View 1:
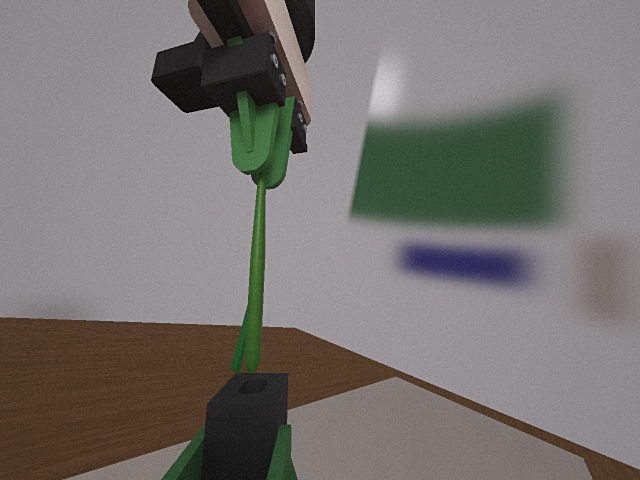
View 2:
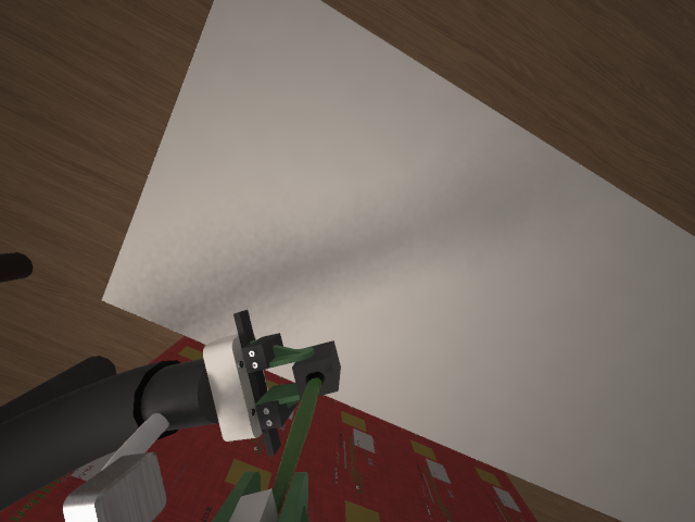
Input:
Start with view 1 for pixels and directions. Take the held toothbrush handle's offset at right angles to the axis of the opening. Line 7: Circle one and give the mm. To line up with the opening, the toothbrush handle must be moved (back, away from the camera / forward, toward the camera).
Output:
Forward, toward the camera, 2 mm
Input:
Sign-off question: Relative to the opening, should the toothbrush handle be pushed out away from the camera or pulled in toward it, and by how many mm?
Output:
In toward the camera, 2 mm
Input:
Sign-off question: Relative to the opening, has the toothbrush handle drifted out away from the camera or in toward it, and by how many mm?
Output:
Out away from the camera, 2 mm
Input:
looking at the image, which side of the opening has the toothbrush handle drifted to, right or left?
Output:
left
